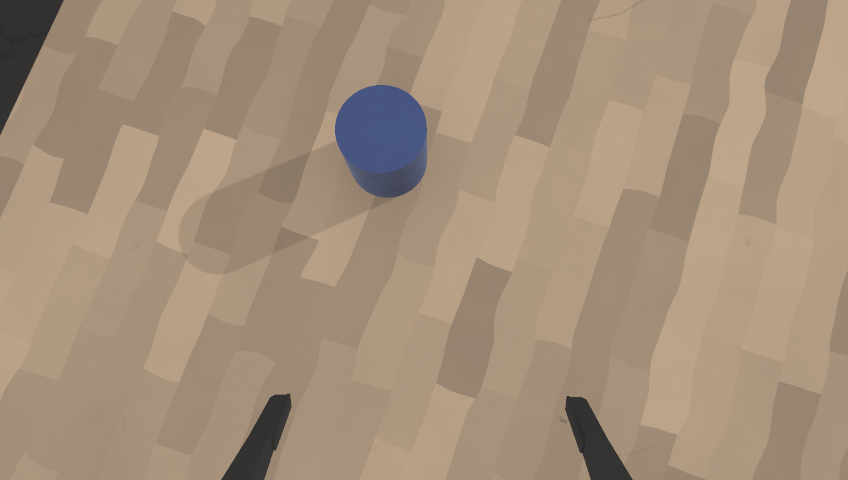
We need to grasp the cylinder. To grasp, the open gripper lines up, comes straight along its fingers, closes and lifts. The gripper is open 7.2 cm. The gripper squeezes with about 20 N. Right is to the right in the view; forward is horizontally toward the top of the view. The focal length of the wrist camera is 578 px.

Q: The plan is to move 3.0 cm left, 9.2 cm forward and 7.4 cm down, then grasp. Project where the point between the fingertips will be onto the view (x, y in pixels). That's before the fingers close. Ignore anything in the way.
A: (356, 151)

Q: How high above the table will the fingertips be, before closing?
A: 1.6 cm

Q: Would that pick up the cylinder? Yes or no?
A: Yes
